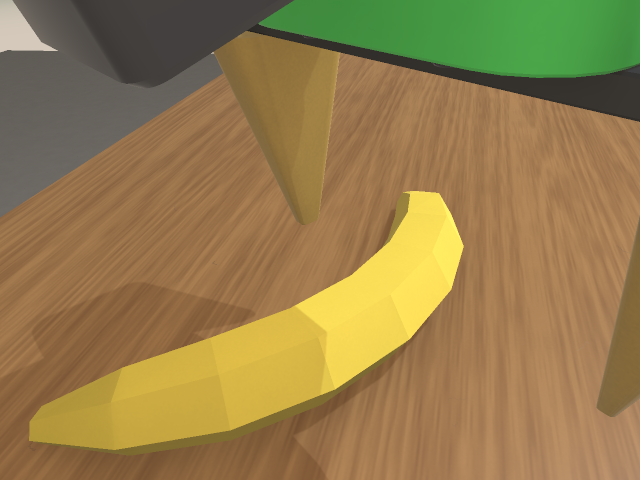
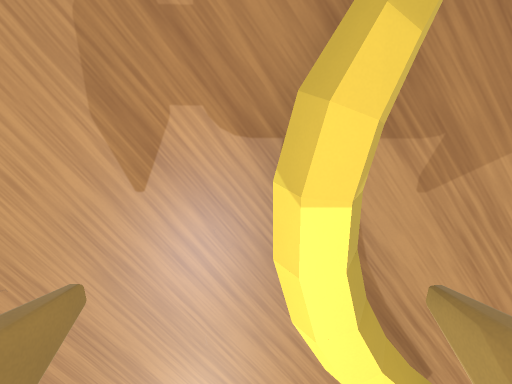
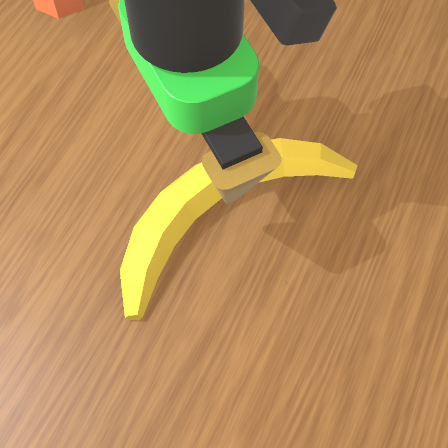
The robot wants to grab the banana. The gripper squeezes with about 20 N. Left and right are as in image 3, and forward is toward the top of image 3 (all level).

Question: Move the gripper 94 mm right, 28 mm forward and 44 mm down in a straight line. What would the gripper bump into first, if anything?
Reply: The table
